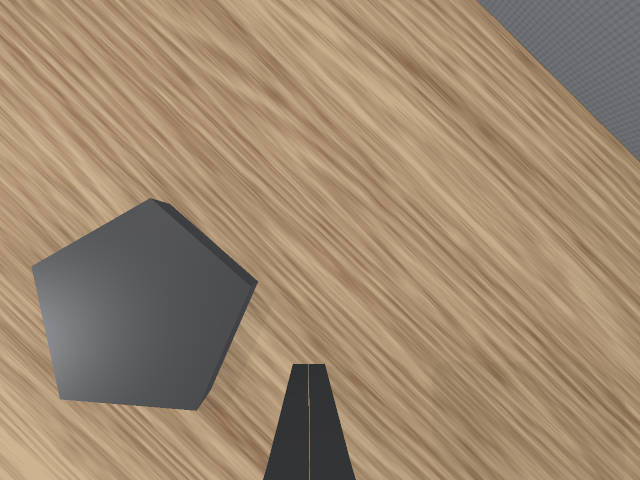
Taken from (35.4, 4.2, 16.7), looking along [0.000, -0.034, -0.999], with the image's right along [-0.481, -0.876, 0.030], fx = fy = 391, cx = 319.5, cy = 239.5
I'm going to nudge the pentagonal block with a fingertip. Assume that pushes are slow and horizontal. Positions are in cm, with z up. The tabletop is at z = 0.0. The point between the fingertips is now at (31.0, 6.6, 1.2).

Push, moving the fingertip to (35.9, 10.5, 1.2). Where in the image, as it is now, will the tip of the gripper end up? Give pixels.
(159, 311)

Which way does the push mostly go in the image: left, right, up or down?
left

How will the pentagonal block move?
It slides along with almost no turn.

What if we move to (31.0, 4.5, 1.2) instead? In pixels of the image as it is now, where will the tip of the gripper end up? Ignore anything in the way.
(356, 345)

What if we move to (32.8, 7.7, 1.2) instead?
(263, 347)

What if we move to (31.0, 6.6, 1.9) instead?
(308, 377)

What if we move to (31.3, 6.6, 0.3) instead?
(305, 358)

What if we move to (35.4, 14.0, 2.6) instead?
(63, 381)

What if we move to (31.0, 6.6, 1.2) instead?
(309, 373)
